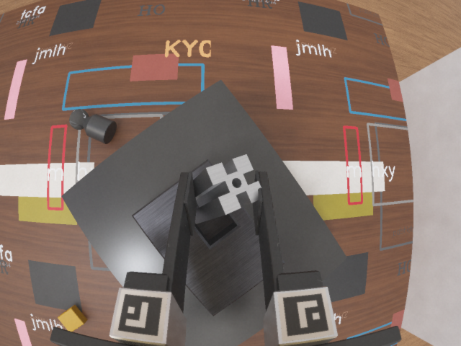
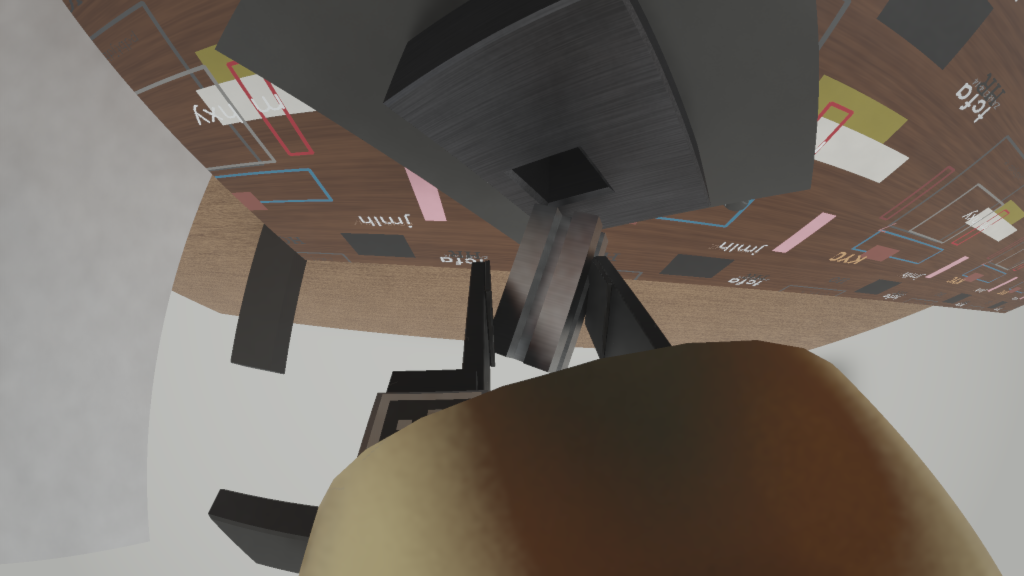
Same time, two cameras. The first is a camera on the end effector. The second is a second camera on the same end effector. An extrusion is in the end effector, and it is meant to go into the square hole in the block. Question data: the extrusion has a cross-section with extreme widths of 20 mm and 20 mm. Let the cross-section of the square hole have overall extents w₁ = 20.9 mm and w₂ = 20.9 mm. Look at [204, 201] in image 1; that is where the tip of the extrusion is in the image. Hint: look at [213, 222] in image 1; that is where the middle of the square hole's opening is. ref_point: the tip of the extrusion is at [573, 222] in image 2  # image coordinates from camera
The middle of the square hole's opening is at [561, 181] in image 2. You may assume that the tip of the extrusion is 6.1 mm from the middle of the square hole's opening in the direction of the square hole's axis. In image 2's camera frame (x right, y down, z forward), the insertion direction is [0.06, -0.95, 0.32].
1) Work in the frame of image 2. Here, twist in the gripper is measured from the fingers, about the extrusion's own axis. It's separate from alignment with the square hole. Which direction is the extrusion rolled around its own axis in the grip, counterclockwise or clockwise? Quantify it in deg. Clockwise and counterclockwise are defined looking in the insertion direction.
Counterclockwise, 24°
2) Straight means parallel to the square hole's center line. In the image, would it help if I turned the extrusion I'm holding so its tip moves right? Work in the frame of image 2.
No
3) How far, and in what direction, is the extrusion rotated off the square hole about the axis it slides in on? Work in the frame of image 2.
15 degrees clockwise
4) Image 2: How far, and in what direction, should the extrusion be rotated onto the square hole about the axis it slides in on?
15 degrees counterclockwise
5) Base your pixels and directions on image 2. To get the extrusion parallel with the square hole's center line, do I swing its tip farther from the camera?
Yes
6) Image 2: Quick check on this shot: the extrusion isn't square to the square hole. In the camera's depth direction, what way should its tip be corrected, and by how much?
Away from the camera, 9°
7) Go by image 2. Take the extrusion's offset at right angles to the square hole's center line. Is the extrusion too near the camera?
No
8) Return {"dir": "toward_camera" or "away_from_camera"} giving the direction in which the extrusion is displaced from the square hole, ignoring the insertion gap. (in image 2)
{"dir": "away_from_camera"}
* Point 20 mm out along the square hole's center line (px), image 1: [216, 226]
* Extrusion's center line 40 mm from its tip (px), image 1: [231, 185]
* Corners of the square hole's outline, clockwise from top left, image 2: [511, 173], [578, 151], [608, 191], [548, 206]
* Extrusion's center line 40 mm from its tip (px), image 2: [532, 346]
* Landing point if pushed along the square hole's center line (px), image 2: [573, 206]
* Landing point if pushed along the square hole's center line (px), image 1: [204, 201]
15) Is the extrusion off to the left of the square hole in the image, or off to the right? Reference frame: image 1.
It's off to the left.
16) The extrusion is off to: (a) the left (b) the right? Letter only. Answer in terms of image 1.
a
